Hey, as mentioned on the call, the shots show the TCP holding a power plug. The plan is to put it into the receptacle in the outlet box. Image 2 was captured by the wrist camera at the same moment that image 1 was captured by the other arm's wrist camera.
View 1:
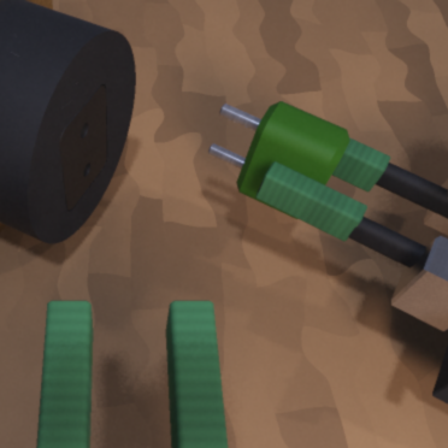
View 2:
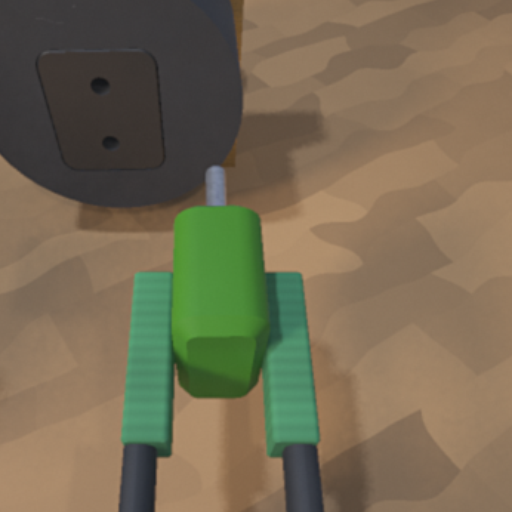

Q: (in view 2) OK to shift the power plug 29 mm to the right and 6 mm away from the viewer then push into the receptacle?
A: No. That move goes the wrong way. Tilt the power plug's back end 5° toward the viewer, pivoting on its tip. Shift the power plug 29 mm to the left and 6 mm away from the viewer. Then slide it straight in.
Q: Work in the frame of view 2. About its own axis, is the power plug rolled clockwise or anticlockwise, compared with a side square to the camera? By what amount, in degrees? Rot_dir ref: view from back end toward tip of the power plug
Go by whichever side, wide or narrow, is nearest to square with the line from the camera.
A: 2° clockwise
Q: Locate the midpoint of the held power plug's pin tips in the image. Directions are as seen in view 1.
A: (215,129)
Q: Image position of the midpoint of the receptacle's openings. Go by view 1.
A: (85,150)
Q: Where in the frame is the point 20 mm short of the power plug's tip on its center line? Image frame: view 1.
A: (265,151)
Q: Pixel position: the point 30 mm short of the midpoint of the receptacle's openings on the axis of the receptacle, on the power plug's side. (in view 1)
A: (159,180)
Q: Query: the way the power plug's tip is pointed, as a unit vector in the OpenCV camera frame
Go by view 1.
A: [-0.87, -0.47, 0.17]
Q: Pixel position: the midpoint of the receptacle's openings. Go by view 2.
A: (106,116)
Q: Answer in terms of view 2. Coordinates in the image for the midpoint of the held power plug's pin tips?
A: (215,200)
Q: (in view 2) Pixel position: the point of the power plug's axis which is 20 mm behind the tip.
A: (216,268)
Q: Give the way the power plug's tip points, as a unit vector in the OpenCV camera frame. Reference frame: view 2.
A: [-0.01, -0.85, 0.52]
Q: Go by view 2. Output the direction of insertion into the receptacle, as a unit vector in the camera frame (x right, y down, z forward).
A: [-0.03, -0.81, 0.59]
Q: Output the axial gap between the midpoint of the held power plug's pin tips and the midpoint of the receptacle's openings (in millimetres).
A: 38
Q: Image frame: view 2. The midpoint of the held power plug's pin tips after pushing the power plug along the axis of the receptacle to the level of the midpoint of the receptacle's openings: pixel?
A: (209,105)
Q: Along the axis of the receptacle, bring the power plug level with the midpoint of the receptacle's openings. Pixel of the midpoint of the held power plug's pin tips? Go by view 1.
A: (124,96)
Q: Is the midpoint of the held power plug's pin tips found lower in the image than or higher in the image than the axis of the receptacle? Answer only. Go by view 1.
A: higher
